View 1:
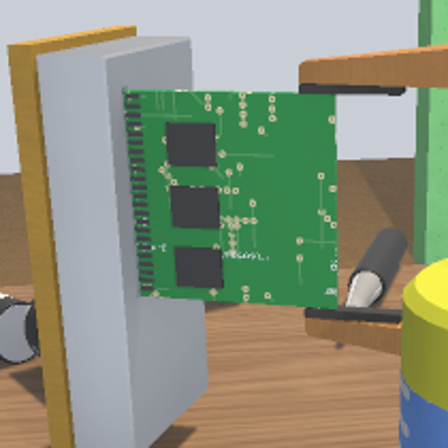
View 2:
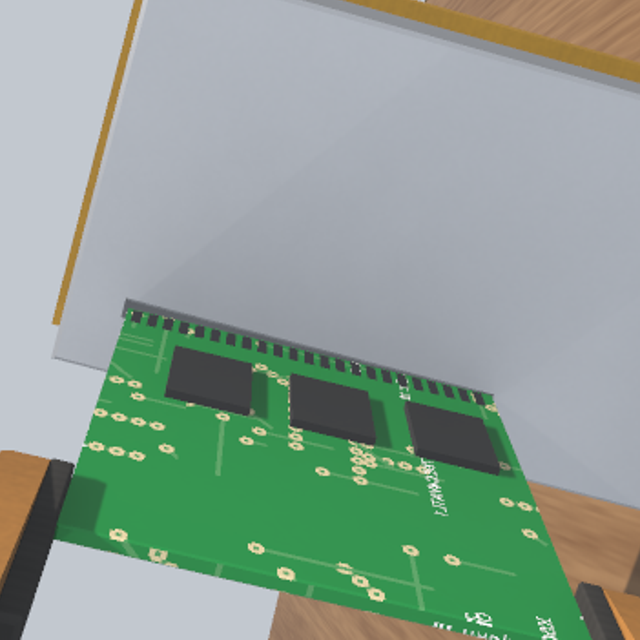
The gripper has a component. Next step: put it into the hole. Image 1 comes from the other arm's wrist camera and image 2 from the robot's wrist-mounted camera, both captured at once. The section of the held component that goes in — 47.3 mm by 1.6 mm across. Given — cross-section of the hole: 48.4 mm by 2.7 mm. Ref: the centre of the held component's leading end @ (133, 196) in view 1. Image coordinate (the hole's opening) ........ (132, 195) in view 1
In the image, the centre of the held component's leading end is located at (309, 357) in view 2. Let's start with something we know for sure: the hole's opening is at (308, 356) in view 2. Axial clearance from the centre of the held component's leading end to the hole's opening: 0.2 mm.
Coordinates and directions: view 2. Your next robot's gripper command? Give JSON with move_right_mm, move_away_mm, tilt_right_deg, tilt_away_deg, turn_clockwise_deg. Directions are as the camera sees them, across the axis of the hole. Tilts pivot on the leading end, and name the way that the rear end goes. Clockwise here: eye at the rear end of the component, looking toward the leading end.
{"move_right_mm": -0.1, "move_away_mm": 0.0, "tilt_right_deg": 0, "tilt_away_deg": 0, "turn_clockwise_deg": 1}
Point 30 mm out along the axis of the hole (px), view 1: (255, 201)
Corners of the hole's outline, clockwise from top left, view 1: (121, 87), (126, 85), (141, 295), (137, 299)
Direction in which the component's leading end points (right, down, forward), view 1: [-0.96, -0.10, 0.26]
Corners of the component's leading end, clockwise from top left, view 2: (132, 308), (487, 393), (484, 405), (129, 320)
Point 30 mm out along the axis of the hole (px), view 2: (319, 477)
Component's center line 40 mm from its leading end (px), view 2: (322, 537)
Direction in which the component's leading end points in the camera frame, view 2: [0.01, -0.21, 0.98]
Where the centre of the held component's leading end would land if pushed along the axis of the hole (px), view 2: (309, 356)
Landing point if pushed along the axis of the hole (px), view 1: (132, 196)
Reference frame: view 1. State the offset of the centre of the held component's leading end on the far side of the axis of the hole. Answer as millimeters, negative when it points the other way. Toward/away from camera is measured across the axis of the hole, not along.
0.0
